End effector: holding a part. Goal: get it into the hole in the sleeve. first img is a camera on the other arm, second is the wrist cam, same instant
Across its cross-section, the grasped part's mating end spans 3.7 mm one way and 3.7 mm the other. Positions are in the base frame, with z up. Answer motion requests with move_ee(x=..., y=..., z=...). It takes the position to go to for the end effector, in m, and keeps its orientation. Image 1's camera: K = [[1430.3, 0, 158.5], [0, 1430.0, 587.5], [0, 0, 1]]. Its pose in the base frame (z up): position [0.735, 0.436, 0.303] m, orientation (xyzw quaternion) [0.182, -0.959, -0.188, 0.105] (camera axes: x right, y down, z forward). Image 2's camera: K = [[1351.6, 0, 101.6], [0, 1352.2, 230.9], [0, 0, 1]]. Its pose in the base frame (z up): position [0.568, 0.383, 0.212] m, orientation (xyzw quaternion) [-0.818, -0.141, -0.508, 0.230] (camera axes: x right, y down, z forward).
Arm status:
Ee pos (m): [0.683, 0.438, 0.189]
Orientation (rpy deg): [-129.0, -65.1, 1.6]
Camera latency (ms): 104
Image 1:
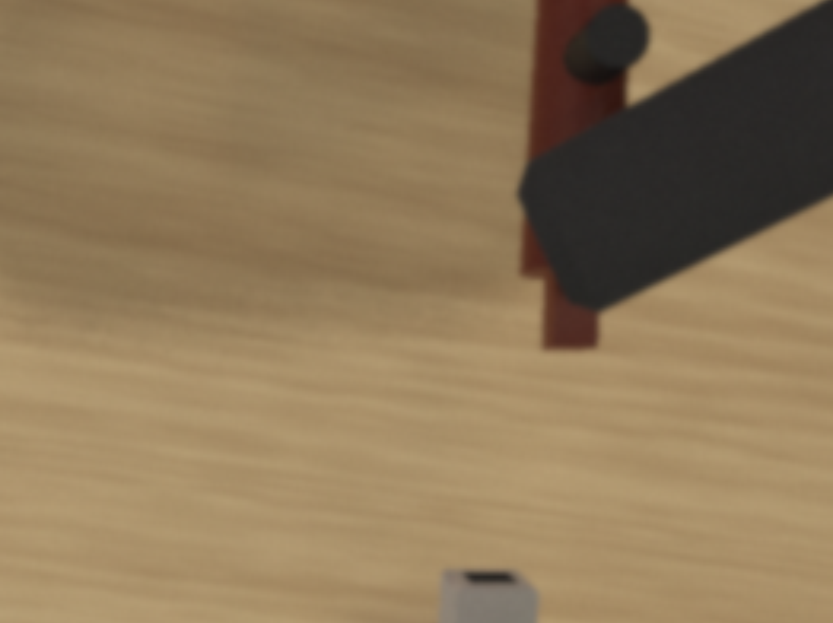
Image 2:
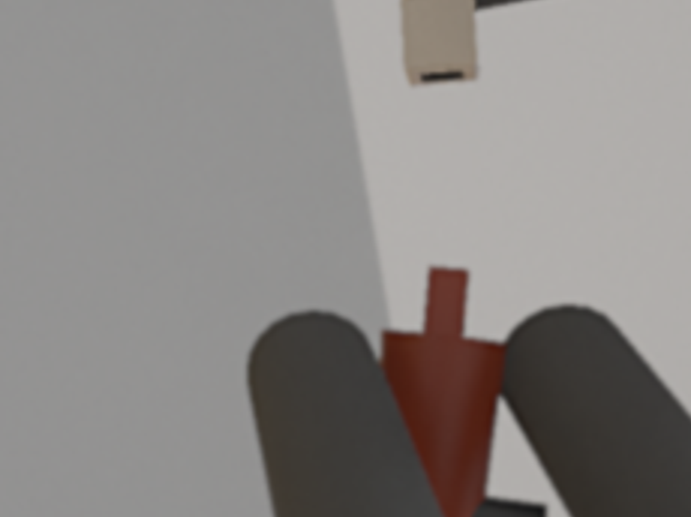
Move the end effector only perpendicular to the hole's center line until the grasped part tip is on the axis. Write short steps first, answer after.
Now at [0.683, 0.438, 0.189]
Move by [0.005, 0.002, -0.001]
x: 0.683 + 0.005 = 0.688
y: 0.438 + 0.002 = 0.440
z: 0.189 - 0.001 = 0.188
Final answer: move_ee(x=0.688, y=0.440, z=0.188)
